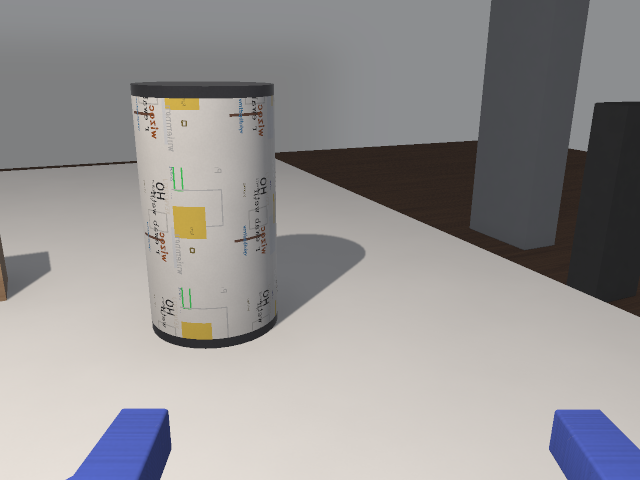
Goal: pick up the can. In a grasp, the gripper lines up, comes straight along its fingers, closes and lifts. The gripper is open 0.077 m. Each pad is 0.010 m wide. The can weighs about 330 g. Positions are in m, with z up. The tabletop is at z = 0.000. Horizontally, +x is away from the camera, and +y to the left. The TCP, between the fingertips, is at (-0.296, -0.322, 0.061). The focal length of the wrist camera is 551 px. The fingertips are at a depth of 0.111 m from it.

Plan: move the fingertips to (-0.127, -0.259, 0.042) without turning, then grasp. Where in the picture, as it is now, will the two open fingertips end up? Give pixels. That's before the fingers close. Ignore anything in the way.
(132, 248) and (286, 249)

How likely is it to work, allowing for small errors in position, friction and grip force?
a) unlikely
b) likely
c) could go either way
b

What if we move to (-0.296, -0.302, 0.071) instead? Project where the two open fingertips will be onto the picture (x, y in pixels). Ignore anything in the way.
(63, 386) and (457, 387)

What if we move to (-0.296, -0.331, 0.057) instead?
(213, 447) and (590, 448)
